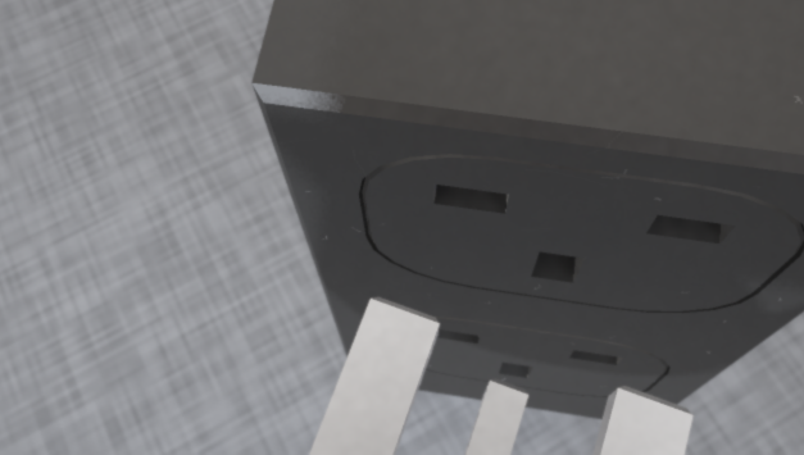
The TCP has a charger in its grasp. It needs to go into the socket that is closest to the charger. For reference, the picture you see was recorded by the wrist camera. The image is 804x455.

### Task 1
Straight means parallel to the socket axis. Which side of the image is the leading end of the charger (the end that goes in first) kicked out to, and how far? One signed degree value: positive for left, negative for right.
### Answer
-11.1°
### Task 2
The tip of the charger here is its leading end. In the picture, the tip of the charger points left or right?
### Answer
right
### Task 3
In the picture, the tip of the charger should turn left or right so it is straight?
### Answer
left
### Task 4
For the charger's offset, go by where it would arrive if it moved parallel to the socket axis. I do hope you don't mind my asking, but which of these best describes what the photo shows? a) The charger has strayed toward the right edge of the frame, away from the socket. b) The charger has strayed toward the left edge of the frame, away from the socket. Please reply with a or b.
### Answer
b
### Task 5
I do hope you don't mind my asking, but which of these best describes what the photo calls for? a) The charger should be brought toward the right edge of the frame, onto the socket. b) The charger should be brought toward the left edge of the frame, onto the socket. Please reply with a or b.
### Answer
a
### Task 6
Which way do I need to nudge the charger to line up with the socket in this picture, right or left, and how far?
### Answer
Right, 3.9 mm
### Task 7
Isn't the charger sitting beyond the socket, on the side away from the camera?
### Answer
No
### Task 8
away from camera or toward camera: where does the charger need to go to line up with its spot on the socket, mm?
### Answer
away from camera, 7.4 mm
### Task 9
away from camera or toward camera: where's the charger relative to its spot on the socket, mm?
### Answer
toward camera, 7.4 mm
